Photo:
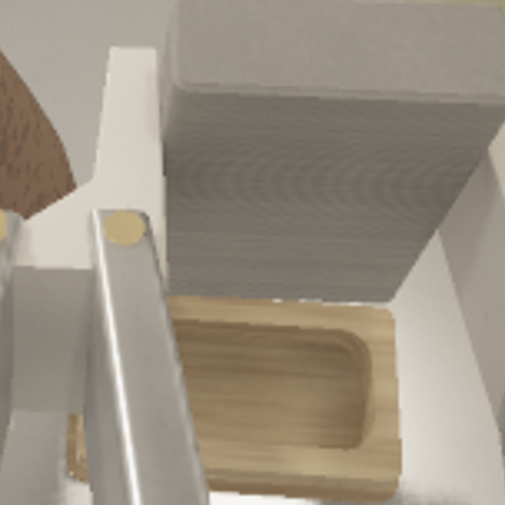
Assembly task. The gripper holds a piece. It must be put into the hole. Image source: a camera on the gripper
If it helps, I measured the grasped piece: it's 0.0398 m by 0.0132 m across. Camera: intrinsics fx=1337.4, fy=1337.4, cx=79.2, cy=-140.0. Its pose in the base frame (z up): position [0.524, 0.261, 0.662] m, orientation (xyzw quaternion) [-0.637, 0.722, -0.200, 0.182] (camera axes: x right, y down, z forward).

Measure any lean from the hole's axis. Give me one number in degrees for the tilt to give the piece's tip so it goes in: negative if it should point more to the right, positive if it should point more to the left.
-2°
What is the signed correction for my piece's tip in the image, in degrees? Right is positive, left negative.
2°
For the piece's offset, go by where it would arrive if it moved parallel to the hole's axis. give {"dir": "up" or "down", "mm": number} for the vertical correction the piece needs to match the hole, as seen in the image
{"dir": "down", "mm": 12.0}
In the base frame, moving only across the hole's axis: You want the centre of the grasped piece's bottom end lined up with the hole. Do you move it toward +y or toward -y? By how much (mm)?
2.9 mm +y
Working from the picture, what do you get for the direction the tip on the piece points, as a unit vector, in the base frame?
[-0.09, 0.05, -0.99]
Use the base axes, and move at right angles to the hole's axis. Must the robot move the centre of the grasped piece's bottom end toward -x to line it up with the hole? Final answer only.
yes
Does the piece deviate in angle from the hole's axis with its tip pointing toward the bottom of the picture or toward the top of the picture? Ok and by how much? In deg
5 degrees down
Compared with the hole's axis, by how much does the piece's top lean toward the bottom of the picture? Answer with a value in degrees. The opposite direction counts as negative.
-5
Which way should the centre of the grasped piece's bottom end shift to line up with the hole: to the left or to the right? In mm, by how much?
1.4 mm left
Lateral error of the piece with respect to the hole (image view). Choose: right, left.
Right
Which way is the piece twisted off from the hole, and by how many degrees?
Counterclockwise, 2°
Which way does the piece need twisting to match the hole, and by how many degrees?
Clockwise, 2°
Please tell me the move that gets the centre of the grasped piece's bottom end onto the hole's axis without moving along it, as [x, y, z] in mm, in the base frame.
[-11.7, 2.9, 0.0]
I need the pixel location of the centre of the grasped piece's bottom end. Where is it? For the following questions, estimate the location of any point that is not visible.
x=263, y=258
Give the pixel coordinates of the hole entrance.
x=238, y=380
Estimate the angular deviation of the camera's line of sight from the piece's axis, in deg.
22
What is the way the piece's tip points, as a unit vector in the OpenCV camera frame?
[-0.03, 0.60, 0.80]
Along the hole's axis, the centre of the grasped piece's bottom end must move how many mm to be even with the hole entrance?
Can't tell exactly when looking along the axis: about 17 to 43 mm. A look from the side would settle it.
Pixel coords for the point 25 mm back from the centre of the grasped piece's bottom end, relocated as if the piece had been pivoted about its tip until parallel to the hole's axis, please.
x=282, y=211
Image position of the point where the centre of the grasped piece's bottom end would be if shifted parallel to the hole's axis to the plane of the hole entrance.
x=242, y=309
